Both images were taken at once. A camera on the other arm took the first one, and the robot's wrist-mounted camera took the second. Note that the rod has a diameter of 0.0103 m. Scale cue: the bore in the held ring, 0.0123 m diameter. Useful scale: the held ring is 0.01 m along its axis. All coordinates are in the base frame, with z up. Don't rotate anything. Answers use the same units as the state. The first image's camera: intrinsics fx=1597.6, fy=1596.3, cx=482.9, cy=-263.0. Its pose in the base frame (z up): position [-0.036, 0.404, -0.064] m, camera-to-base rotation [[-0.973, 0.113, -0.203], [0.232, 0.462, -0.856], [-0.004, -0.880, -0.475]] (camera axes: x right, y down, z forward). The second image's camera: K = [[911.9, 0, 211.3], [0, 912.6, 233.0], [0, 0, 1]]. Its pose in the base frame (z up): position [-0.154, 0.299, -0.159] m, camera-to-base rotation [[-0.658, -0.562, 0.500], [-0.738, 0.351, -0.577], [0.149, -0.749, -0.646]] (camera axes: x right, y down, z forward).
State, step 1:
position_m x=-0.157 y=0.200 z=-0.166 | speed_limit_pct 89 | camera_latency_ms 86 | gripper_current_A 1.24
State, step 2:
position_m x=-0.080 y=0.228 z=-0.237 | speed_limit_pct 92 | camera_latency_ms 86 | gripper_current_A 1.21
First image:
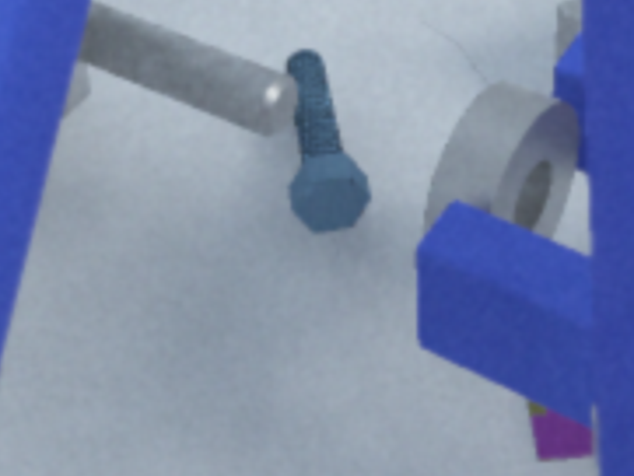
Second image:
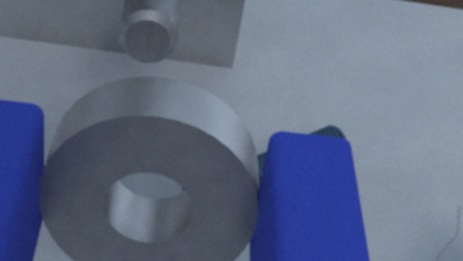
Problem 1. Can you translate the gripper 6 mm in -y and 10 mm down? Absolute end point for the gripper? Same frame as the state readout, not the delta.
x=-0.080 y=0.222 z=-0.247

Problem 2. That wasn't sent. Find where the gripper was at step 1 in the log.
x=-0.157 y=0.200 z=-0.166
